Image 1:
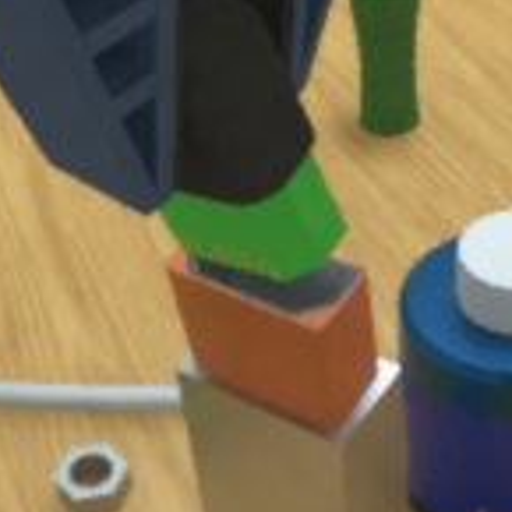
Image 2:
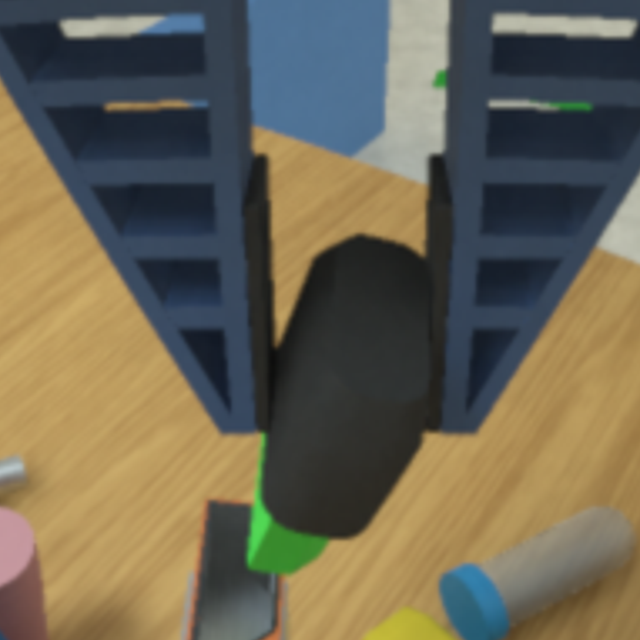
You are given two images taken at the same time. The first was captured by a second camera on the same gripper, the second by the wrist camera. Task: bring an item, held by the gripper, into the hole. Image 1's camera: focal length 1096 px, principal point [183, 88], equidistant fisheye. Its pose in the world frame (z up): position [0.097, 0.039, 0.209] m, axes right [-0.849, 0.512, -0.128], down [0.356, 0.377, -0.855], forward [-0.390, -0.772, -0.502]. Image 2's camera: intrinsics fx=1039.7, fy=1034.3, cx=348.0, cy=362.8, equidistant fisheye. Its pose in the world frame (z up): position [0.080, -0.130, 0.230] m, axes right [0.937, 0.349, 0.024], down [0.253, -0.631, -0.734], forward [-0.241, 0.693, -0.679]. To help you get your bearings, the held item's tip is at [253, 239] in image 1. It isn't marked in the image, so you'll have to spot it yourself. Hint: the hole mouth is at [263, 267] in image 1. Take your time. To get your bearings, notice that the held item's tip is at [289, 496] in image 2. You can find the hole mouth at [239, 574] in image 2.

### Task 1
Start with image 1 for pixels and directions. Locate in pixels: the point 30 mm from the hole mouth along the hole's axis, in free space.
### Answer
[223, 88]
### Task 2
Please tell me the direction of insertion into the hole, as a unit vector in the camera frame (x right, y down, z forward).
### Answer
[0.20, 0.80, 0.57]
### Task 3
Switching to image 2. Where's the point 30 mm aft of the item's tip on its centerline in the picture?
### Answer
[357, 361]
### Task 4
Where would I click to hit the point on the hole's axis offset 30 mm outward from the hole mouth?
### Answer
[255, 423]
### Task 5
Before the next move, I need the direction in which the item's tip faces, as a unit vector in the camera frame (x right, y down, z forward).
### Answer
[-0.29, 0.58, 0.76]
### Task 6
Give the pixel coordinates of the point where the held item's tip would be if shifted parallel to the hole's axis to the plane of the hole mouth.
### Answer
[280, 551]
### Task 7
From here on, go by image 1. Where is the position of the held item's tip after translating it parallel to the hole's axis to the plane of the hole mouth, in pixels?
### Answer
[268, 306]
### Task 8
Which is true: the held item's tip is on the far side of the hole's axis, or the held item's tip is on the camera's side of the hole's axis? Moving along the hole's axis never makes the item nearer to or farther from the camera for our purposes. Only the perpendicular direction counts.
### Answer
camera's side
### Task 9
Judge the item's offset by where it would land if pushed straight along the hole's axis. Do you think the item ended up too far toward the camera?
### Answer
Yes
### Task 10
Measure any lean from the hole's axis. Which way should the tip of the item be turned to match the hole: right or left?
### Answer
Left
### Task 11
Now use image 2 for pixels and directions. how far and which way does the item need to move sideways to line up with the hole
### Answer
5.2 mm left
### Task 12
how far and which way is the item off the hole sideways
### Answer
5.2 mm right
